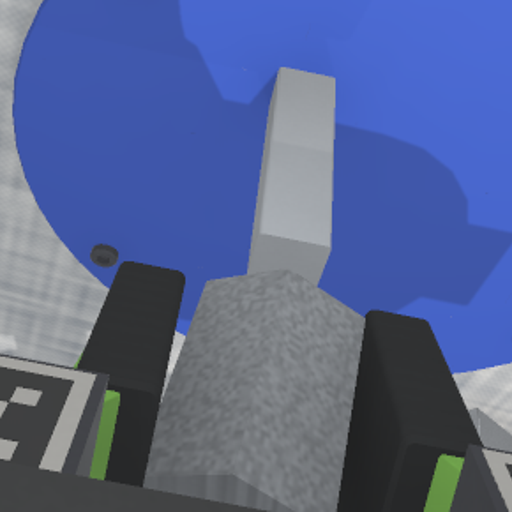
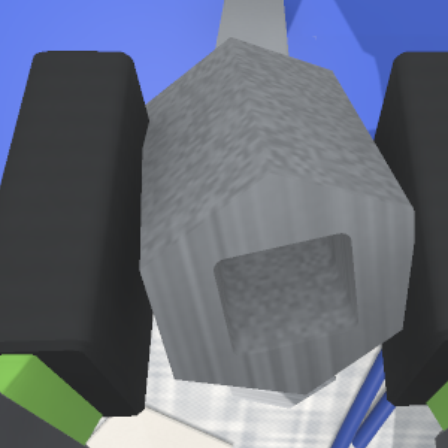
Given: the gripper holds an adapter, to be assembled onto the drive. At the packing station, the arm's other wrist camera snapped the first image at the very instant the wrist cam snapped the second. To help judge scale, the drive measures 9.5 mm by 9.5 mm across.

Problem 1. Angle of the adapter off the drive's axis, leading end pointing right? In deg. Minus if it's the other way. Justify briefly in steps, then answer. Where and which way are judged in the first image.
Leading end at (281, 326)
20 mm back along its center line: (240, 487)
If it were straight, that would be at (267, 497)
The difference has a component of 27.8 px left
At about 9.78 px/mm, that's 27.8 / 9.78 = 2.8 mm
Its back end leans asin(2.8 / 20) = 8° that way, so its leading end points right
Final answer: 8
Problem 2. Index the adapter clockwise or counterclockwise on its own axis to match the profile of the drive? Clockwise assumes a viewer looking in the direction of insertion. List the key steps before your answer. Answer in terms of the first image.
Across its leading end, its midline runs from (206, 308) to (359, 345)
Matched to the drive, that would run from (207, 301) to (357, 351)
So it's rolled about 8° counterclockwise
Final answer: clockwise
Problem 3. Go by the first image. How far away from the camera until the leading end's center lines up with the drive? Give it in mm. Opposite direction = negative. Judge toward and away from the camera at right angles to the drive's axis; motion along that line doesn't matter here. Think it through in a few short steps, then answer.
The first image: leading end at (281, 326), drive at (287, 262)
The second image: leading end at (247, 133), drive at (250, 113)
Let g be the gap along the axis, d the offset away from the first image's camera, and s the offset to the right in the first image
s ≈ -0.1 mm
In the first image it looks 7.6 mm out along the axis: 0.79 g + 0.61 d = 7.6
In the second image it looks 2.1 mm out along the axis: 0.45 g - 0.88 d + 0.18 s = 2.1
Solving: g = 8.2 mm, d = 1.8 mm
Final answer: -1.8
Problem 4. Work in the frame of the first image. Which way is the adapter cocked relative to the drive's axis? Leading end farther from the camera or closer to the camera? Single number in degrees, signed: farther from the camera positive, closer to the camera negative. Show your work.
If it were straight, the adapter would be seen about 57° from end-on
It's seen about 54° from end-on
Its back end leans 57 - 54 = 3° closer to the camera, so its leading end points farther from the camera
Final answer: 3
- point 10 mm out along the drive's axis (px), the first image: (282, 330)
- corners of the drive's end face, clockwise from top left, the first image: (258, 232), (332, 247), (315, 291), (245, 277)
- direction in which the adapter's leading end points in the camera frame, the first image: [0.24, -0.55, 0.80]
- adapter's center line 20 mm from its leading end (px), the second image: (279, 257)
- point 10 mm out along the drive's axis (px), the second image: (249, 156)
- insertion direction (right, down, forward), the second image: [-0.07, -0.46, 0.89]
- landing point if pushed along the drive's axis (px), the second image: (249, 100)
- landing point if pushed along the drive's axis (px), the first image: (286, 271)
